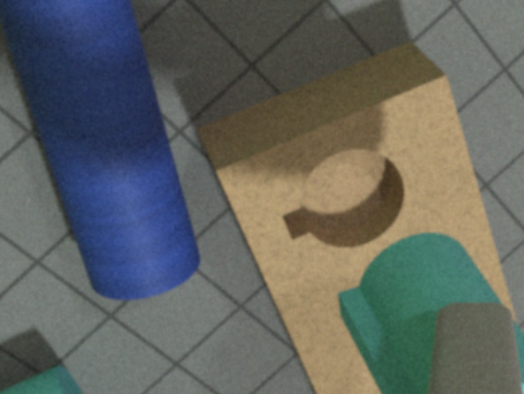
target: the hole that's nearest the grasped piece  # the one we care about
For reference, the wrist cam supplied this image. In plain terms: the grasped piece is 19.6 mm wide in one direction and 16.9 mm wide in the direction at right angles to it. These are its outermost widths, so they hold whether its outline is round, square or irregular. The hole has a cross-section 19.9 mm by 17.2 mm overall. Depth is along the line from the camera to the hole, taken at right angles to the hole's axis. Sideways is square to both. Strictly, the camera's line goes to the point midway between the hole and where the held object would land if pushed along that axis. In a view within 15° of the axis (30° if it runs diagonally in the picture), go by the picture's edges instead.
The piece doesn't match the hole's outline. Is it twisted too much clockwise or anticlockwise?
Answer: clockwise

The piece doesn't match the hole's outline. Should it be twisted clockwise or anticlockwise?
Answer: anticlockwise

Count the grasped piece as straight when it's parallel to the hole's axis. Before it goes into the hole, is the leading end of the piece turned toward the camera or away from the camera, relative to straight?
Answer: toward

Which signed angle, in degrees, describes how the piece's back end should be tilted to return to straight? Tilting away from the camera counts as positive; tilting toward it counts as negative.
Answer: -9.0°

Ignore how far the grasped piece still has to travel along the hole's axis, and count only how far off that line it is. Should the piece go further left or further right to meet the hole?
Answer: left

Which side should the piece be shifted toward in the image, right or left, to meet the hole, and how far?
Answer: Left, 1 mm
